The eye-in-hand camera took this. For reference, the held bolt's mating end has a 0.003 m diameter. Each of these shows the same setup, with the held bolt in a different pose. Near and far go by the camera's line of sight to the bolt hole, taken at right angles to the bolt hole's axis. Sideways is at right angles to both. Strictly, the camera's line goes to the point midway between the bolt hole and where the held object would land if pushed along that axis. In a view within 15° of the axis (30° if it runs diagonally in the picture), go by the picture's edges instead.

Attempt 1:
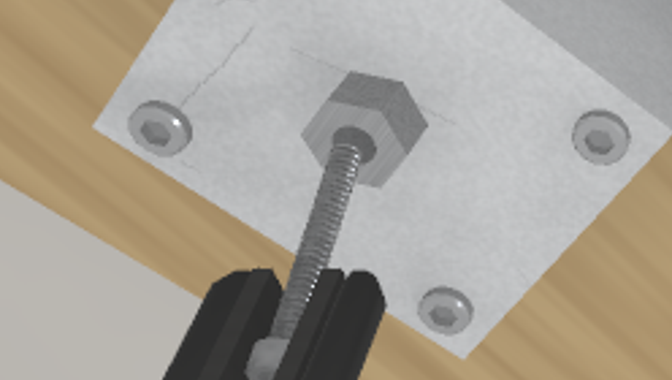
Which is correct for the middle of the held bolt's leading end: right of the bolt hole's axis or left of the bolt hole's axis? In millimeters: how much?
0.1 mm left
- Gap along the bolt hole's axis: 1.9 mm

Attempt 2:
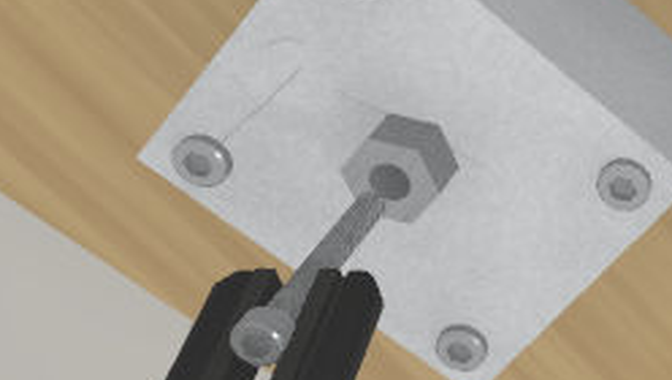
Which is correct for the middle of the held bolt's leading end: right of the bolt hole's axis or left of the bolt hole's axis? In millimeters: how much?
0.0 mm
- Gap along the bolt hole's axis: 5.0 mm

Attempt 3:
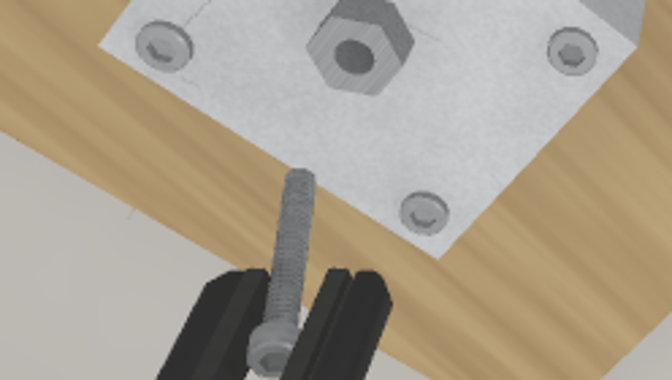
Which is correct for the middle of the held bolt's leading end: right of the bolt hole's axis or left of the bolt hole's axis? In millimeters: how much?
1.2 mm right
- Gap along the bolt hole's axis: 23.5 mm
